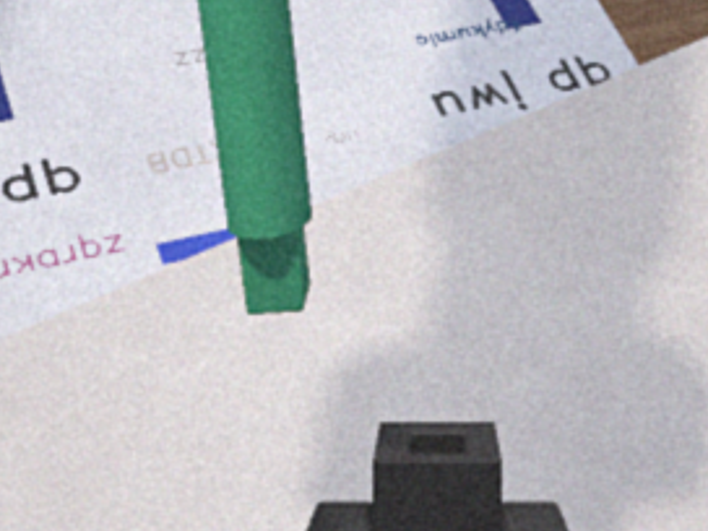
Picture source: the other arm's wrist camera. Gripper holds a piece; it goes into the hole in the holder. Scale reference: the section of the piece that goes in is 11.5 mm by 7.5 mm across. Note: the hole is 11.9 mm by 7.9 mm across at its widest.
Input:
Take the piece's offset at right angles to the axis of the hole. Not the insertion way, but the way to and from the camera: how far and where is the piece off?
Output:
8.9 mm too close to the camera

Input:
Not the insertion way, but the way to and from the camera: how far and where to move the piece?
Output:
8.9 mm farther from the camera

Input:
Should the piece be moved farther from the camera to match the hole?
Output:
Yes

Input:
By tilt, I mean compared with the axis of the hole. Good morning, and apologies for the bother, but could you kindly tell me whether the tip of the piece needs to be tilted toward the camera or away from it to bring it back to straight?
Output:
Toward

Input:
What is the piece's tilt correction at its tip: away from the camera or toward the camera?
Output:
The tip needs 7° toward the camera.

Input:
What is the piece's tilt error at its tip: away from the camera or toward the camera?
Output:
The tip is off by 7° away from the camera.

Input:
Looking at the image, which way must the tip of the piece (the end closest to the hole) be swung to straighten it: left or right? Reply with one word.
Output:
left

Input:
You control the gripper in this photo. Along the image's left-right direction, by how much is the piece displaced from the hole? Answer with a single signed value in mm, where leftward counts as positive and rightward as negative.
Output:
+21.6 mm

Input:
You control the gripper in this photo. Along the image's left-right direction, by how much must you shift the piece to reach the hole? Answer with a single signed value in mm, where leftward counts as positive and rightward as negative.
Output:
-21.6 mm
